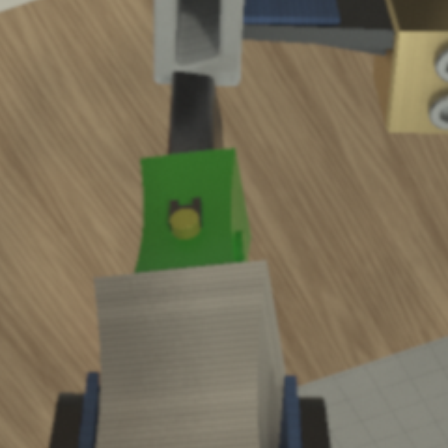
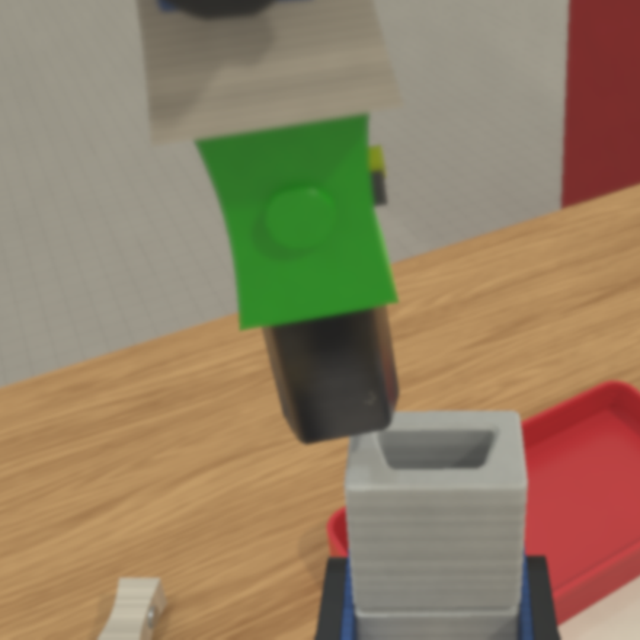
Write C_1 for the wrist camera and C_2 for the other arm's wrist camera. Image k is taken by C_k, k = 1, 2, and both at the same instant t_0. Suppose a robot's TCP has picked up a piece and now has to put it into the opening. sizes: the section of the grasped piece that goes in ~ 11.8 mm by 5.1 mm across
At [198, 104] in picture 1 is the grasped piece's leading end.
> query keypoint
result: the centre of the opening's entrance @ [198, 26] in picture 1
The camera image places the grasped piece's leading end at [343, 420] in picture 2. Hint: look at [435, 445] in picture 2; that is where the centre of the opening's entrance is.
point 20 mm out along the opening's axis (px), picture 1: [192, 118]
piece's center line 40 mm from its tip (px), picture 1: [193, 370]
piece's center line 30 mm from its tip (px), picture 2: [289, 146]
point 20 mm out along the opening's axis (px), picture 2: [434, 280]
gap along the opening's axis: 3.8 mm
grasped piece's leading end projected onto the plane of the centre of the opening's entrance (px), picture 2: [346, 448]
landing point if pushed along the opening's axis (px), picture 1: [199, 87]
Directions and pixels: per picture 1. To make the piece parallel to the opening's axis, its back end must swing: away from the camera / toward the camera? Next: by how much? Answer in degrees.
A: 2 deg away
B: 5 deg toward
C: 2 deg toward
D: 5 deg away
B
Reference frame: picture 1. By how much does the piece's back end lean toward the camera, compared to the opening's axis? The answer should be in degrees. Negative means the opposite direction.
-5
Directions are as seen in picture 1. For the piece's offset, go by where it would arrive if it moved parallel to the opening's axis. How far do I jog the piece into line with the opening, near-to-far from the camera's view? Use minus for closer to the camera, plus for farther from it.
-8.9 mm
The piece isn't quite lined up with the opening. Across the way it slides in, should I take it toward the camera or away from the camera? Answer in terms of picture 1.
toward
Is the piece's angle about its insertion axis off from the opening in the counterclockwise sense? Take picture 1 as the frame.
Yes.
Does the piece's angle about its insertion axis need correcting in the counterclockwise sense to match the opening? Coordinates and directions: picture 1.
No.
